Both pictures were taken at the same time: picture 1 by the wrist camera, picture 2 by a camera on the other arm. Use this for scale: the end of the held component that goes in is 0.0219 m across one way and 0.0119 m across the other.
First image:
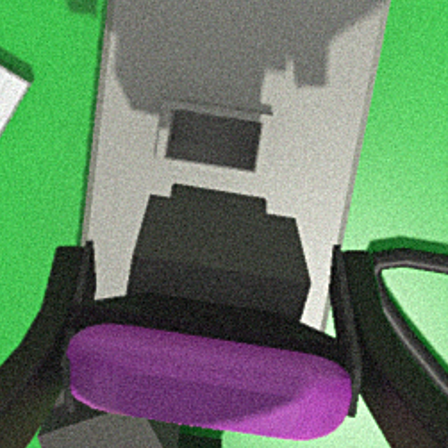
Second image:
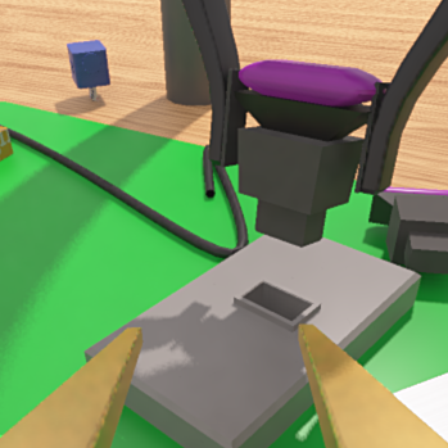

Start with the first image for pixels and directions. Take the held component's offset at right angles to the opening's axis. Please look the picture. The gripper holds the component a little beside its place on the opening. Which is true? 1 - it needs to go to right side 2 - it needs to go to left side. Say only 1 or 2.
2
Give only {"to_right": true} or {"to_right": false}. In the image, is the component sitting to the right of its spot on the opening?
{"to_right": true}
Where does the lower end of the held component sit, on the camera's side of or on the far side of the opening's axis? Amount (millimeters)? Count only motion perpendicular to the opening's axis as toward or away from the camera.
Far side, 8.7 mm
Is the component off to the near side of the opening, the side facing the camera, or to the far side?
far
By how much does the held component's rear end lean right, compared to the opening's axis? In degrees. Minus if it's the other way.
+4
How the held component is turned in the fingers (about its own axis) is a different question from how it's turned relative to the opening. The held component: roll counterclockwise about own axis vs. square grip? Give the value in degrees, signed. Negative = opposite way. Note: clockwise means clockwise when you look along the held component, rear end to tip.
-10
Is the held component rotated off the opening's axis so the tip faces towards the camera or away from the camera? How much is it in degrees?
Towards, 11°
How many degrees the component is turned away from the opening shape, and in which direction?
3° clockwise
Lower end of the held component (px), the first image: x=214, y=210
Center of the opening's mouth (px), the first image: x=213, y=140
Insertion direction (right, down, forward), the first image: [0.07, -0.24, 0.97]
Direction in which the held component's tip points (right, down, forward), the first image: [0.03, -0.43, 0.90]
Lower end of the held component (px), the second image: x=287, y=236
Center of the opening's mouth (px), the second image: x=276, y=299
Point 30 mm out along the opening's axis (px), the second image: x=281, y=230
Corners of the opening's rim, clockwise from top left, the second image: x=242, y=296, x=263, y=281, x=312, y=303, x=291, y=320
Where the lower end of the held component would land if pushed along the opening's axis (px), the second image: x=284, y=286
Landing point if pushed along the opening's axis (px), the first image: x=220, y=173
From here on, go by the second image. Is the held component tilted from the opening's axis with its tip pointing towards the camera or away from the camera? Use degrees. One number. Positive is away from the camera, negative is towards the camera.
-11
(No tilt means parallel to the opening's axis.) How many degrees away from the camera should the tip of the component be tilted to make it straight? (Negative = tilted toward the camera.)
11°
